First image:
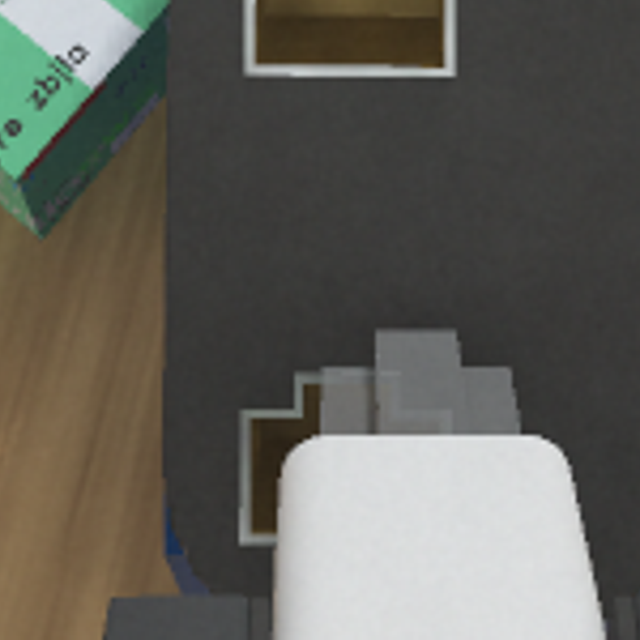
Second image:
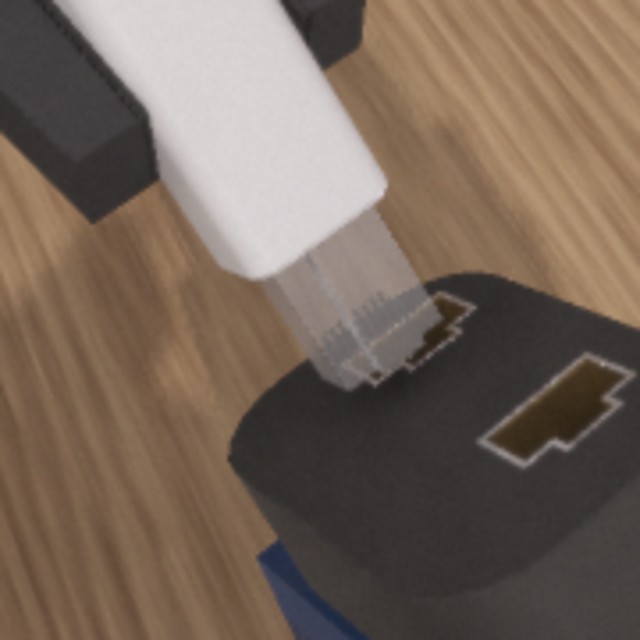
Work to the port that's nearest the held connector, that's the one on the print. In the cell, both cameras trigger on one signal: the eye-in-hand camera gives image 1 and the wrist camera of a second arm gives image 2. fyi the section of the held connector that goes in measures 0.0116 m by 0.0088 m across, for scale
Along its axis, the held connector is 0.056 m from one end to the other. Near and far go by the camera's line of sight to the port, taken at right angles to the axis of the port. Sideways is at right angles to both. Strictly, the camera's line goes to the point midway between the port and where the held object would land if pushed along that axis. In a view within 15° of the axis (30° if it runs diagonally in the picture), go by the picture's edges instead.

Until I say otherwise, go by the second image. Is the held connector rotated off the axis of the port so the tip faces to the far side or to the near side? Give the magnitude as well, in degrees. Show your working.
If it were straight, the held connector would be seen about 64° from end-on
It's seen about 68° from end-on
Its back end leans 68 - 64 = 4° to the far side, so its tip points to the near side
So: 4 degrees to the near side
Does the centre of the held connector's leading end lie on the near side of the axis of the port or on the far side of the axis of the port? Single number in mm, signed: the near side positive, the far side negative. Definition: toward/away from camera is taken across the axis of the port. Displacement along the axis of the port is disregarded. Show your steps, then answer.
The second image: tip at (383, 350), port at (408, 336)
The first image: tip at (415, 418), port at (345, 477)
Let g be the gap along the axis, d the offset away from the second image's camera, and s the offset to the right in the second image
s ≈ -2.8 mm
In the second image it looks 0.1 mm out along the axis: 0.9 g + 0.44 d = 0.1
In the first image it looks -3.4 mm out along the axis: 0.38 g + 0.89 d - 0.23 s = -3.4
Solving: g = 2.9 mm, d = -5.8 mm
So: +5.8
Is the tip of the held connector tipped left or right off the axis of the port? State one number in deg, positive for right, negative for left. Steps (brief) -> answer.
Tip at (383, 350)
30 mm back along its center line: (224, 98)
If it were straight, that would be at (236, 96)
The difference has a component of 11.4 px left
At about 11.16 px/mm, that's 11.4 / 11.16 = 1.0 mm
Its back end leans asin(1.0 / 30) = 2° that way, so its tip points right
So: +2
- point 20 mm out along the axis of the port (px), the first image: (341, 634)
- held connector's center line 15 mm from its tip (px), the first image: (424, 545)
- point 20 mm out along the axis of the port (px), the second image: (318, 179)
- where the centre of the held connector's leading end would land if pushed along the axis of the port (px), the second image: (396, 372)
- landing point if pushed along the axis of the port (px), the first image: (414, 399)
